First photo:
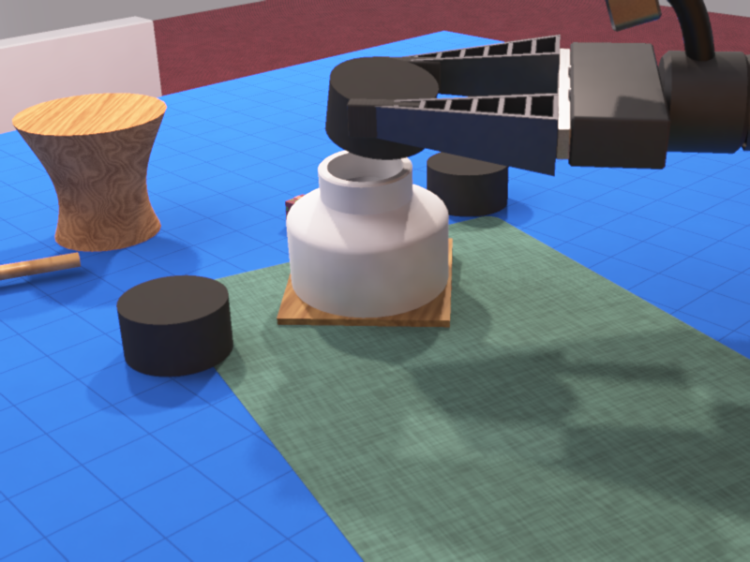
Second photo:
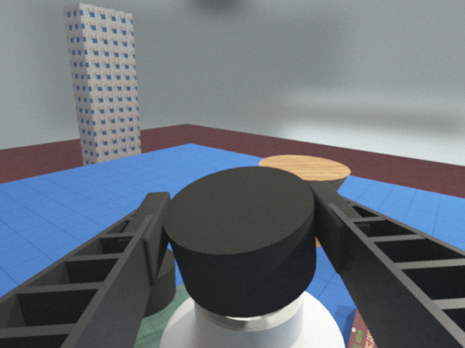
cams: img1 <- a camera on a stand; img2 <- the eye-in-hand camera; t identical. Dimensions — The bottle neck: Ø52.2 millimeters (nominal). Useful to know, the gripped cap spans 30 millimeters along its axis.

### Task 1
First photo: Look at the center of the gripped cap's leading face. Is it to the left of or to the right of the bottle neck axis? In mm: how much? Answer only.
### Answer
Right, 7.6 mm
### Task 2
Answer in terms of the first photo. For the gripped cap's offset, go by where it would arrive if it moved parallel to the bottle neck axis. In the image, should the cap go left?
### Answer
Yes
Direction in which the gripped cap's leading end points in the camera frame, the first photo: [-0.11, 0.78, 0.62]
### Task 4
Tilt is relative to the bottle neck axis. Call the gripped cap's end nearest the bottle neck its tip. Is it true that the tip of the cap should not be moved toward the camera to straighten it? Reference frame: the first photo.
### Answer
No
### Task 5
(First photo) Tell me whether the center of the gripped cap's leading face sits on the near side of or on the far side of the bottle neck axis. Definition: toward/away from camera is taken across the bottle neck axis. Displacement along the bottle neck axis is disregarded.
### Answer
Near side
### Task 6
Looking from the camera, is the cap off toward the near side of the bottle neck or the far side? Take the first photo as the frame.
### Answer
Near side
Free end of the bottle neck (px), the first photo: (365, 165)
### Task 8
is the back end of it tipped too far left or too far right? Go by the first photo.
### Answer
right
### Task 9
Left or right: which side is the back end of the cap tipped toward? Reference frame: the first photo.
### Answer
Right
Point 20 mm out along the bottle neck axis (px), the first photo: (363, 131)
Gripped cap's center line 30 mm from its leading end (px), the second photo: (236, 201)
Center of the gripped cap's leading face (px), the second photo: (247, 258)
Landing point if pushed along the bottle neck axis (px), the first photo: (379, 165)
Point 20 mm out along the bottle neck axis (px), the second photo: (245, 249)
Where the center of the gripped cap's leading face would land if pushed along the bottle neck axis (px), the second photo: (249, 296)
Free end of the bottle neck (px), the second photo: (247, 285)
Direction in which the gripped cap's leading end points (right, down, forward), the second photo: [0.17, 0.87, 0.47]
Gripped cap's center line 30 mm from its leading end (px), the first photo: (384, 82)
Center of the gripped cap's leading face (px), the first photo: (377, 131)
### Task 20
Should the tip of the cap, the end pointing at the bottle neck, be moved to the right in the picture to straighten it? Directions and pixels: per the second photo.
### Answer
No
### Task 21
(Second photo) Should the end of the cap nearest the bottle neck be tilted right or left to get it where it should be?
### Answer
left
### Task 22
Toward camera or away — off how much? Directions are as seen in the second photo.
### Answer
7.7 mm toward the camera.
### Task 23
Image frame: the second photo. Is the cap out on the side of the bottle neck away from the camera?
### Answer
No
